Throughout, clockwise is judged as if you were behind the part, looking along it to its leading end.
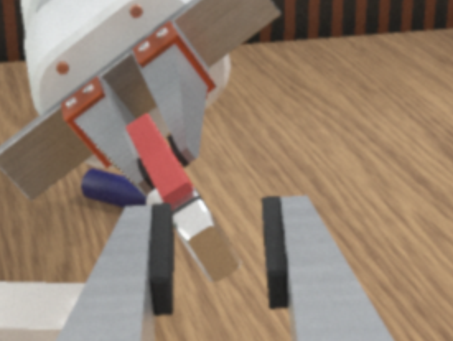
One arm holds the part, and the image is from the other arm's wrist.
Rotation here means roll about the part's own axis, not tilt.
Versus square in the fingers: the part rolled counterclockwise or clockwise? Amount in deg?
counterclockwise, 5.8 degrees

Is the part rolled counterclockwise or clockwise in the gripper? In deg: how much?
counterclockwise, 5.8 degrees
